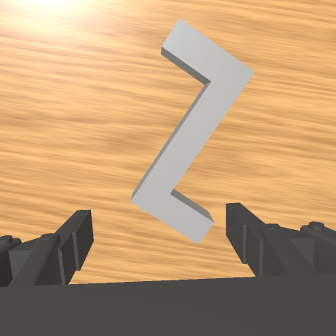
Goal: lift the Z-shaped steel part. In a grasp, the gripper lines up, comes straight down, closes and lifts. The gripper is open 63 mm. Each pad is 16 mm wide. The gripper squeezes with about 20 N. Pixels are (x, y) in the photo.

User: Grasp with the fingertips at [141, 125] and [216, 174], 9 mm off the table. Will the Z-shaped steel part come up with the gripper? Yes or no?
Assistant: Yes
